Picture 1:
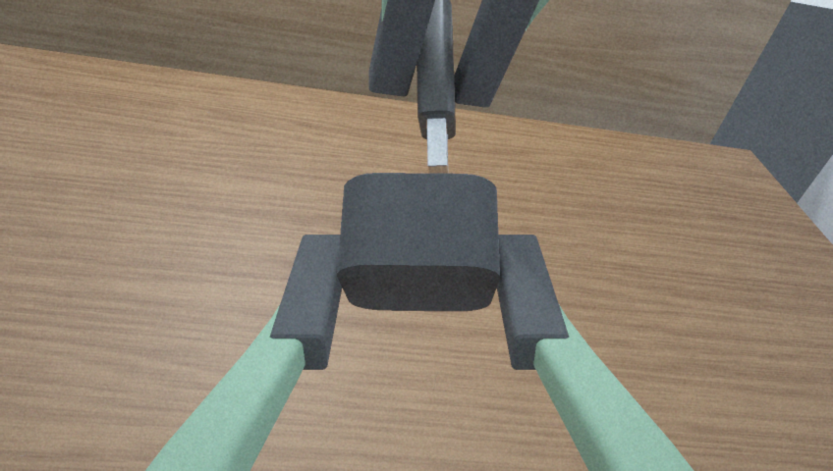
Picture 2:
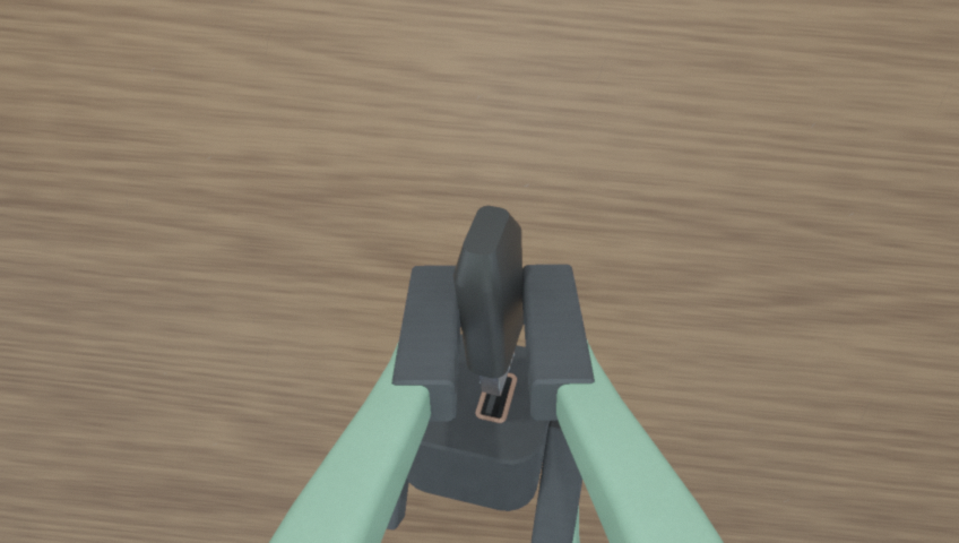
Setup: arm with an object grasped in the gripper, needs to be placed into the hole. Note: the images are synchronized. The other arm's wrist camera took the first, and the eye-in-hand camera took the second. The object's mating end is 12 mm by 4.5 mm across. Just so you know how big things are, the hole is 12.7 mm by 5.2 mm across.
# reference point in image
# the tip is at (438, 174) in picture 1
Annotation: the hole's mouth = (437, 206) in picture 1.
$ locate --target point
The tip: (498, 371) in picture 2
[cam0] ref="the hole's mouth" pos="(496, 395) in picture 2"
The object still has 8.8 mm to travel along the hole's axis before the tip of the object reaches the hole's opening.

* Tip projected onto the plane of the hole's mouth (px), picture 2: (497, 395)
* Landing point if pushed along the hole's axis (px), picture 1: (438, 206)
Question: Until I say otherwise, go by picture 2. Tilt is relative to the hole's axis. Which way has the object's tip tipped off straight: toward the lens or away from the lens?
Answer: Away from the lens, by 9.7°.
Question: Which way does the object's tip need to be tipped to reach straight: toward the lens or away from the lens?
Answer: Toward the lens, by 9.7°.
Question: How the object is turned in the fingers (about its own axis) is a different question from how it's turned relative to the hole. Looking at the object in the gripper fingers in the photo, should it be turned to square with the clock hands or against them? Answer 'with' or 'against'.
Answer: against
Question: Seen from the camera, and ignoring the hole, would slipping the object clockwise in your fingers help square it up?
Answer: No
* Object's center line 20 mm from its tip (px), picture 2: (494, 322)
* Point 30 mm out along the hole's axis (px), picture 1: (438, 101)
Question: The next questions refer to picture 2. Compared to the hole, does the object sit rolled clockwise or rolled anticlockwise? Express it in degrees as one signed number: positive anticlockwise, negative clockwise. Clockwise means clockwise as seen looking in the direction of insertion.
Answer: -3.9
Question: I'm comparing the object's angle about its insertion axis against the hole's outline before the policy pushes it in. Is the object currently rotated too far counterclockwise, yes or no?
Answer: No.
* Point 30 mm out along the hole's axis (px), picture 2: (500, 305)
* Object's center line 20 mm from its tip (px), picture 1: (436, 97)
